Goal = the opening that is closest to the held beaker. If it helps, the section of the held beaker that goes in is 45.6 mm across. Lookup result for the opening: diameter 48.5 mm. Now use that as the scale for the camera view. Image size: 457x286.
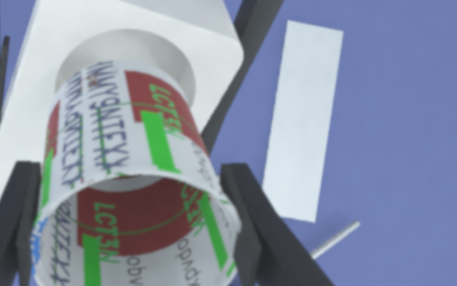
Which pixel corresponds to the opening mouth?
(124, 93)
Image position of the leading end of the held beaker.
(118, 123)
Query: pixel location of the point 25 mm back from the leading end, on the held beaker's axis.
(124, 170)
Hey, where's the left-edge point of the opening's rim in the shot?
(55, 97)
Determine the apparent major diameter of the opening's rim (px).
141
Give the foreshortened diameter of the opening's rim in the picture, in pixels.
119
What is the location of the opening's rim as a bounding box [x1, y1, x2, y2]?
[54, 28, 195, 148]
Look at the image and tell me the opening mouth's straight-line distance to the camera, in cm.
20.3 cm
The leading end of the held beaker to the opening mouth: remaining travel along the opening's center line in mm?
18.0 mm
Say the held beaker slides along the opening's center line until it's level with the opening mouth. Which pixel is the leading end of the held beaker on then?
(117, 93)
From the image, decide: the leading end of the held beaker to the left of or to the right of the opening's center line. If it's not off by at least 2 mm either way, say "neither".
left
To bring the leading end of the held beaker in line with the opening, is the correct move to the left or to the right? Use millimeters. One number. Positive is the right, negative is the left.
2.6
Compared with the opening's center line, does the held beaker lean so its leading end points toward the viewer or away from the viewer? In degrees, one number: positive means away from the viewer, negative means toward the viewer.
2.7
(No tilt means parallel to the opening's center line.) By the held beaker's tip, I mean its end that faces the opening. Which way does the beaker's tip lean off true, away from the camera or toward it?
Away
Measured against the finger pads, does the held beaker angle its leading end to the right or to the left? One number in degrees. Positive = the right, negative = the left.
-2.8
